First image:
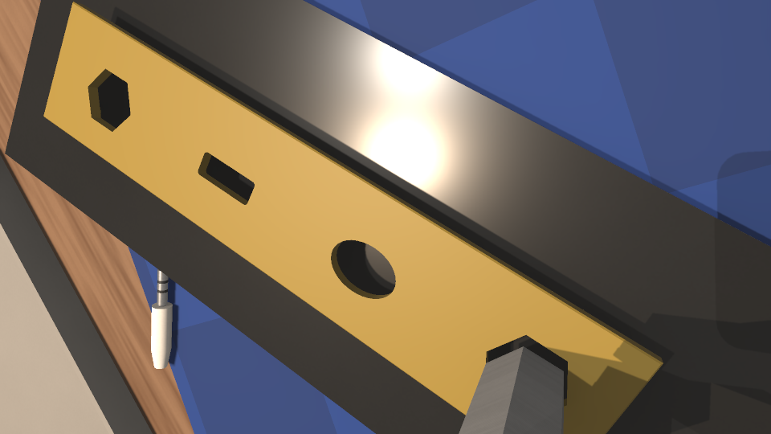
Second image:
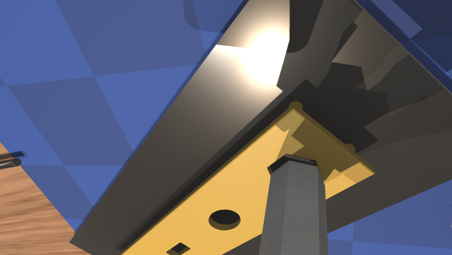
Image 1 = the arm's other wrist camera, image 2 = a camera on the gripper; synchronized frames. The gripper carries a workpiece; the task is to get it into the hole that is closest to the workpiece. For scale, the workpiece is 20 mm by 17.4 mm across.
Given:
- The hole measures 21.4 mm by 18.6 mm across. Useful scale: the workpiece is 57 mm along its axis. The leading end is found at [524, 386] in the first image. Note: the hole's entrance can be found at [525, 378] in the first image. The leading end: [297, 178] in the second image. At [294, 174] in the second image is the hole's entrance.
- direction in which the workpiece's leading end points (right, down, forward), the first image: [0.35, -0.15, 0.92]
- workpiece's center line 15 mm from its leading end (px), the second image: [296, 211]

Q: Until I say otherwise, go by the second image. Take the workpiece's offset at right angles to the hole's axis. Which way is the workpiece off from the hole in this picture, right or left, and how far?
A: Right, 1 mm

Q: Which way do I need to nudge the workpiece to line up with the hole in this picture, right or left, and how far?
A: Left, 1 mm
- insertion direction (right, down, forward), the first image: [0.35, -0.15, 0.92]
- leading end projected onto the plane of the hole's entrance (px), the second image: [297, 175]
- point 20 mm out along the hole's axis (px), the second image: [291, 218]
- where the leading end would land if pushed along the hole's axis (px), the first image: [525, 382]
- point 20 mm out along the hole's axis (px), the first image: [516, 423]
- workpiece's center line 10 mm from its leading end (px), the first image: [520, 407]

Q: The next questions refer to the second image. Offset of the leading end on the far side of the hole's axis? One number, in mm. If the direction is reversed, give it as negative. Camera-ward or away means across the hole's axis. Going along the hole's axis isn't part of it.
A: 0
